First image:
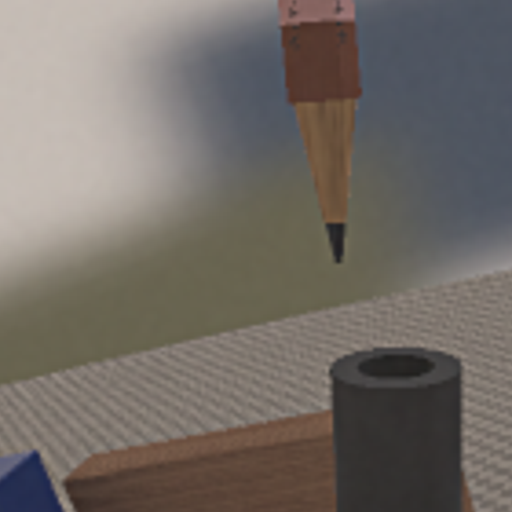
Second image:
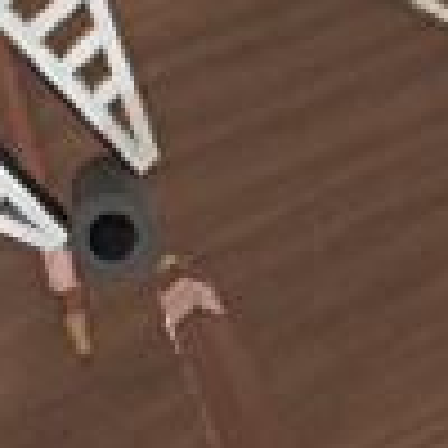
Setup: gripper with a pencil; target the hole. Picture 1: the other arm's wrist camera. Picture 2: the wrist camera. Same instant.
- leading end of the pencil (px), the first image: (338, 262)
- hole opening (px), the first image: (396, 366)
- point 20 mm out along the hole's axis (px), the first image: (390, 192)
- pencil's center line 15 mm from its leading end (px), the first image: (327, 133)
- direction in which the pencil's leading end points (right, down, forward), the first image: [0.09, 0.93, 0.35]
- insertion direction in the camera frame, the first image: [0.06, 0.92, 0.40]
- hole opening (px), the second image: (112, 236)
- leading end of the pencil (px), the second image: (165, 254)
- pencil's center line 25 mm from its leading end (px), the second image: (185, 298)
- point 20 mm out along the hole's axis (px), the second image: (114, 266)
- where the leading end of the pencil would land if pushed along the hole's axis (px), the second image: (161, 238)
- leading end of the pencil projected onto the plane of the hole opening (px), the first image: (342, 352)
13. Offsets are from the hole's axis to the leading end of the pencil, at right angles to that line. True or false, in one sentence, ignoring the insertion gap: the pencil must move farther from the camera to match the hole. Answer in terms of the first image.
False, it must not move farther from the camera.
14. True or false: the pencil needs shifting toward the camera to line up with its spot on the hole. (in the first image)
True
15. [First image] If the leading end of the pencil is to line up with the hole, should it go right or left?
right
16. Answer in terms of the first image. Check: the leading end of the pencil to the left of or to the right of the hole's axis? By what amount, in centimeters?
0.6 cm left
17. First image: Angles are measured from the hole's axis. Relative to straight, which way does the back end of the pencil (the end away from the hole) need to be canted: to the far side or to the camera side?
Camera side
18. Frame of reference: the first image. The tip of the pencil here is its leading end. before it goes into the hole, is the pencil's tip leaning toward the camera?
yes
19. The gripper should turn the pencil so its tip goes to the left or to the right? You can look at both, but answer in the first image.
So the tip goes to the left.
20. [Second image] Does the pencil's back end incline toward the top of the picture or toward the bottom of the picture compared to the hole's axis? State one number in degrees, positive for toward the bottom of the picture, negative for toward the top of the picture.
1
